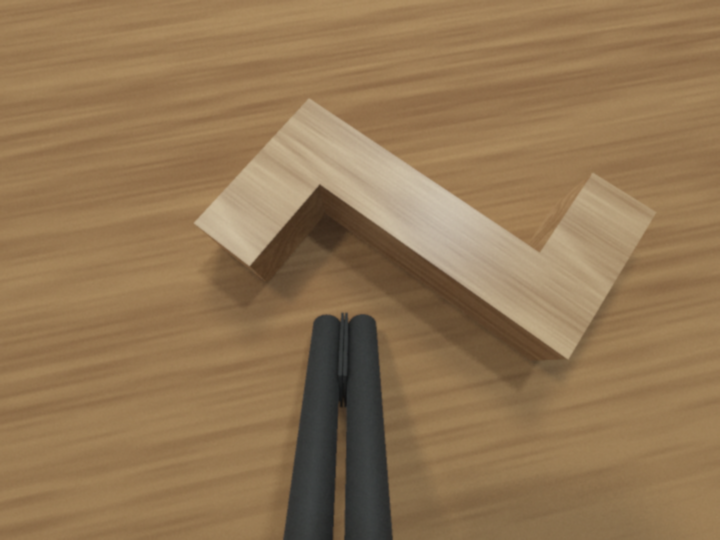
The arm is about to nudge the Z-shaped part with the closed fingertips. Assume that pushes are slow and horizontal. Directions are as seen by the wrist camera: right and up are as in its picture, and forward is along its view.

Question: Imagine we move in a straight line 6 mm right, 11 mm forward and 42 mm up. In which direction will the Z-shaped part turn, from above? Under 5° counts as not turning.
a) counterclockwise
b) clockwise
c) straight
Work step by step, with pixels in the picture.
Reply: The push goes from (344, 327) to (366, 178).
In the picture, it goes mostly up.
The center of mass is at (421, 231). Projected to the push's height, it's at (418, 235).
The push's line passes left of the center of mass.
Pushing up, left of the center of mass, turns it clockwise.
Answer: b

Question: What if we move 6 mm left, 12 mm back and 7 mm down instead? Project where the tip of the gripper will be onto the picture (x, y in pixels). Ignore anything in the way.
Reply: (317, 365)

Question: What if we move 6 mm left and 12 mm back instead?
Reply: (319, 335)
